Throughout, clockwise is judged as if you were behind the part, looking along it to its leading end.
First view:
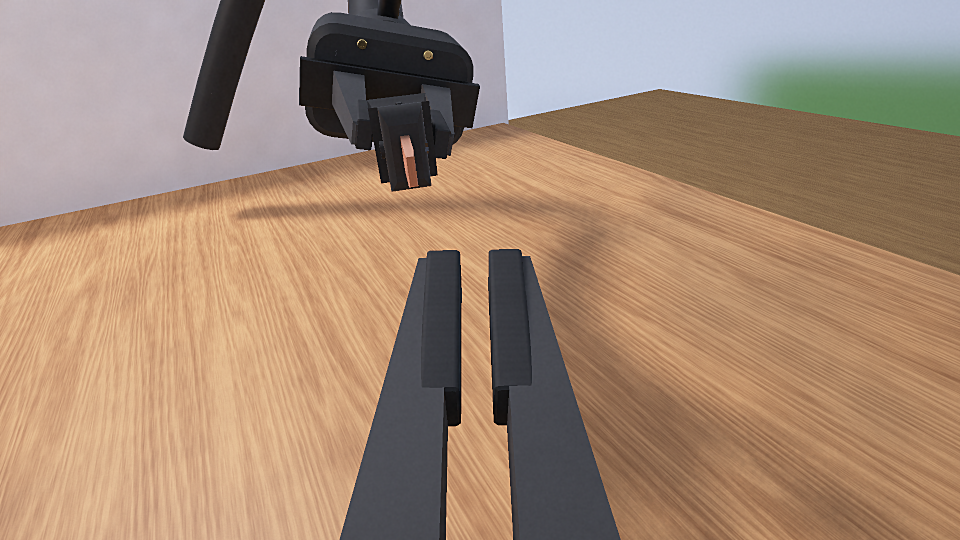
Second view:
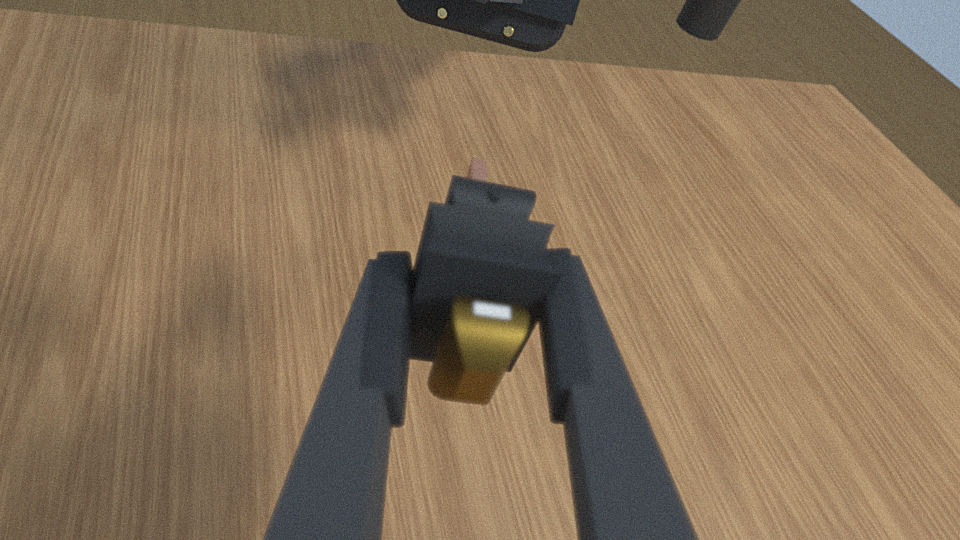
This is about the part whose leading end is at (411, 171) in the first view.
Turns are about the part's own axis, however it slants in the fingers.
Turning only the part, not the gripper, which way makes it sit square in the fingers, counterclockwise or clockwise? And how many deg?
counterclockwise, 15 degrees
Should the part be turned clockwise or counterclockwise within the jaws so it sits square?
counterclockwise
